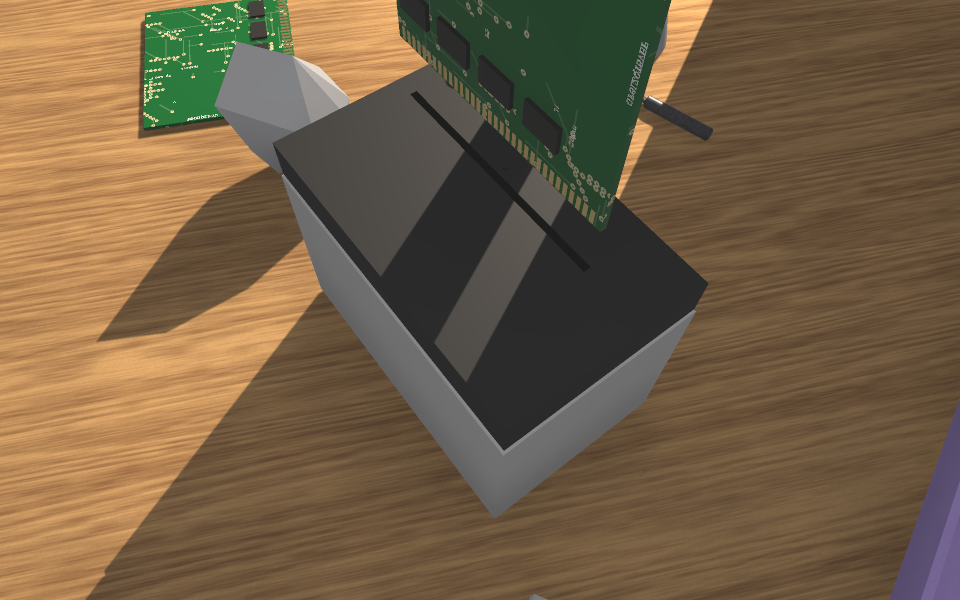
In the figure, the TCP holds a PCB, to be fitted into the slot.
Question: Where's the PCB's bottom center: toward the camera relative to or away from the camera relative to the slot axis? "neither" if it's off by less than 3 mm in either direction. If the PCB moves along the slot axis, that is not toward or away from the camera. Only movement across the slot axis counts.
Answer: Toward

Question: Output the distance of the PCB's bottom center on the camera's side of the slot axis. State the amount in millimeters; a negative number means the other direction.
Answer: 6.6

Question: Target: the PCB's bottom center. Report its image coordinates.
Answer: (493, 123)

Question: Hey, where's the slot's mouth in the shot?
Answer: (493, 174)

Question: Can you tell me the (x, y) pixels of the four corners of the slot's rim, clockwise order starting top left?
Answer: (411, 96), (418, 92), (588, 264), (581, 269)

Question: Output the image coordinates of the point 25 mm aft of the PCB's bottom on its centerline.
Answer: (498, 24)

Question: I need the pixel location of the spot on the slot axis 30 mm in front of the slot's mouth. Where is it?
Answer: (497, 79)

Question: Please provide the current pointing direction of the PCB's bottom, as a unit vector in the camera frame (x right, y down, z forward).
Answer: [-0.01, 0.50, 0.86]

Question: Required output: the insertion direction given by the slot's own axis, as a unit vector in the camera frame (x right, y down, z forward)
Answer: [-0.01, 0.50, 0.86]

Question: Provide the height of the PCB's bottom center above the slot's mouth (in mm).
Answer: 23.9 mm

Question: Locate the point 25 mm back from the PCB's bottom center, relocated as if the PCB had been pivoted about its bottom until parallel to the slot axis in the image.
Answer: (498, 24)

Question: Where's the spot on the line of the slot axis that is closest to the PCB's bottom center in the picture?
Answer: (496, 101)

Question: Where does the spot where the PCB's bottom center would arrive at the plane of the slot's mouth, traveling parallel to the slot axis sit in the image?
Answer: (490, 195)
